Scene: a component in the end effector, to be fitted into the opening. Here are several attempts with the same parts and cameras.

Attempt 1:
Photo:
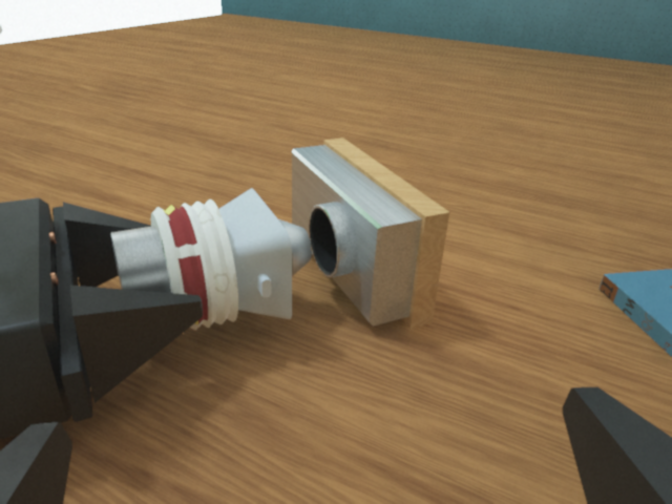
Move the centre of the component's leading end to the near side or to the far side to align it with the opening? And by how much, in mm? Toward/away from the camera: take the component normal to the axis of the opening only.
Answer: 0 mm
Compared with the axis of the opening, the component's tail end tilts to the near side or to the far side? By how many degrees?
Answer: 0 degrees
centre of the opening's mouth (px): [322, 241]
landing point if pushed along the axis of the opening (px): [322, 241]
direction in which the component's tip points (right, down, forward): [0.90, -0.18, 0.39]

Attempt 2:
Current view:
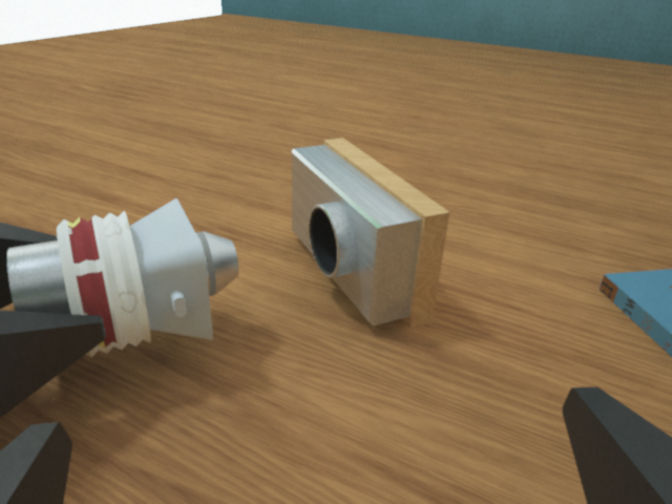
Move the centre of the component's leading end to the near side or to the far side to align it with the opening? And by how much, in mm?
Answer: far side, 5 mm
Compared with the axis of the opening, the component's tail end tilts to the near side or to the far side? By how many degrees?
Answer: 0 degrees
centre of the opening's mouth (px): [322, 241]
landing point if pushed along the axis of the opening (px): [326, 240]
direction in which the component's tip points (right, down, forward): [0.90, -0.18, 0.39]

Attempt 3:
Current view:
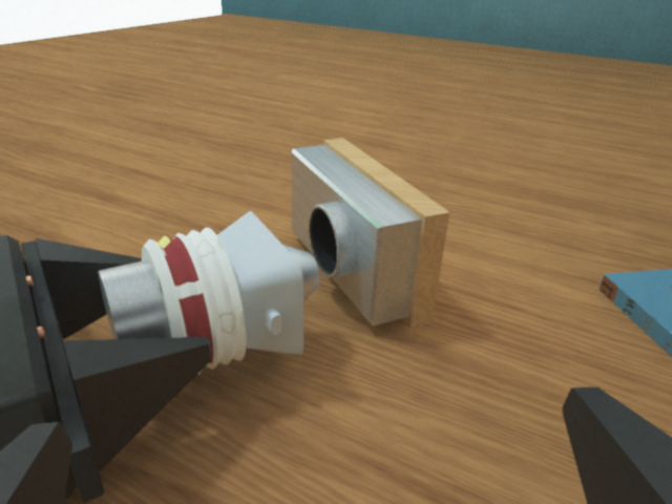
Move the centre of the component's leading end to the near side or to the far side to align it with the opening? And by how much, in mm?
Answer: far side, 20 mm
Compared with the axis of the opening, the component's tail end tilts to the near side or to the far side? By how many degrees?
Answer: near side, 3 degrees
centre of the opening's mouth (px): [322, 241]
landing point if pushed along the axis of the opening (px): [343, 263]
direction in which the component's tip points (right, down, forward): [0.87, -0.22, 0.43]

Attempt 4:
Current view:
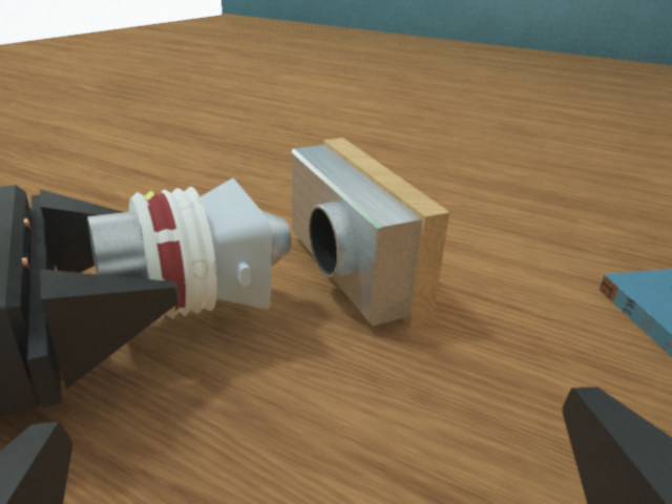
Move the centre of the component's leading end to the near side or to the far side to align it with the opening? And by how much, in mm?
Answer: near side, 3 mm
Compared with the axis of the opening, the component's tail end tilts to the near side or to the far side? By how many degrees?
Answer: near side, 3 degrees
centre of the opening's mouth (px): [322, 241]
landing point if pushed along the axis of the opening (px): [318, 230]
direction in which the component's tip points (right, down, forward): [0.89, -0.16, 0.43]

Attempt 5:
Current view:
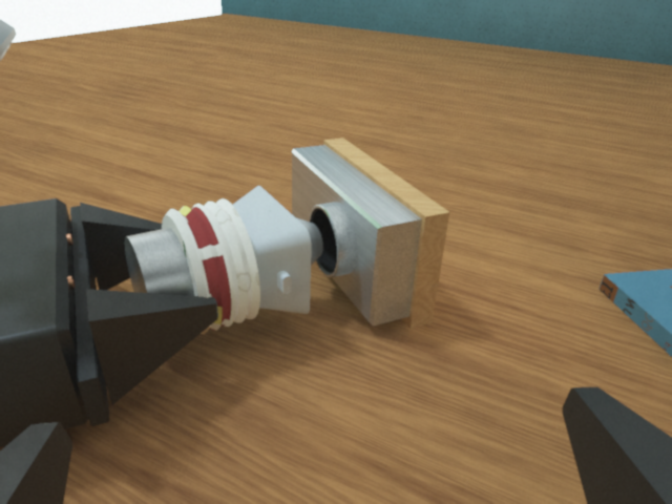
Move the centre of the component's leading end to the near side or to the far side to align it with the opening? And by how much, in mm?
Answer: near side, 2 mm
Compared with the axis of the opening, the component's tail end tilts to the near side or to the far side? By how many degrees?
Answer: near side, 5 degrees
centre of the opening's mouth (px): [322, 241]
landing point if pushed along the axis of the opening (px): [320, 238]
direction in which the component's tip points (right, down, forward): [0.86, -0.23, 0.46]

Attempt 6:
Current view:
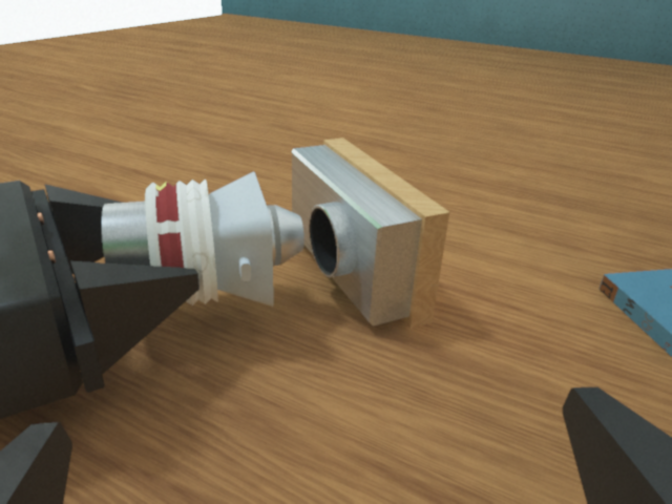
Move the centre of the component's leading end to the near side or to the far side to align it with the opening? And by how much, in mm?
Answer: far side, 4 mm
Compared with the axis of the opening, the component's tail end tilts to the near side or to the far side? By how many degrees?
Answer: far side, 9 degrees
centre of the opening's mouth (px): [322, 241]
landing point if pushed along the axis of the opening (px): [323, 228]
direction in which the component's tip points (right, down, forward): [0.96, -0.10, 0.24]

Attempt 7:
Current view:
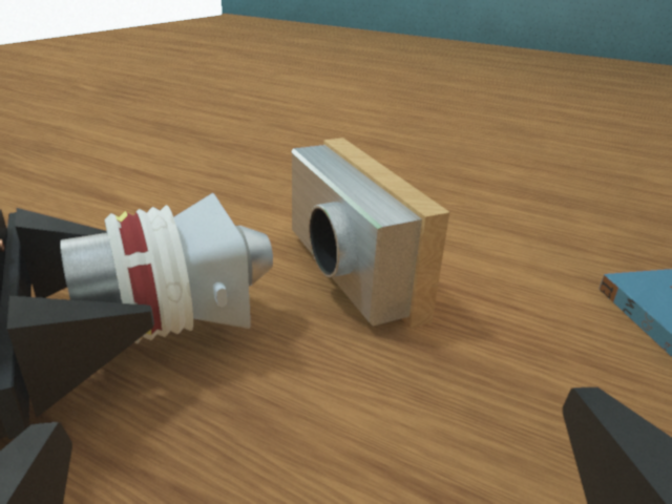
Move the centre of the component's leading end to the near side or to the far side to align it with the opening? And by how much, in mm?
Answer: 0 mm
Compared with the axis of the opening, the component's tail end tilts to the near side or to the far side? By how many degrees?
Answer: 0 degrees
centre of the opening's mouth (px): [322, 241]
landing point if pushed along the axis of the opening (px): [322, 241]
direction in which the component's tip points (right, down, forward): [0.90, -0.18, 0.39]

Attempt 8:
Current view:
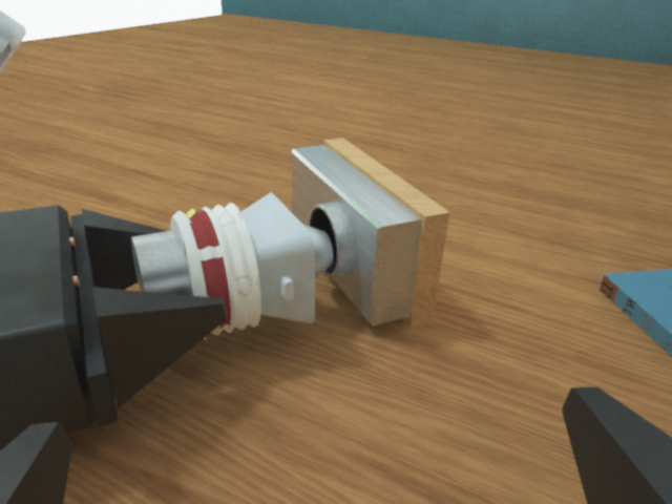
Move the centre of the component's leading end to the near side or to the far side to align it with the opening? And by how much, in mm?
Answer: far side, 7 mm
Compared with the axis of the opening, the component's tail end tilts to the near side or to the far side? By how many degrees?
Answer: 0 degrees
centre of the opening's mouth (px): [322, 241]
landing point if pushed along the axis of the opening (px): [329, 248]
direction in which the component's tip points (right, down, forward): [0.90, -0.18, 0.39]
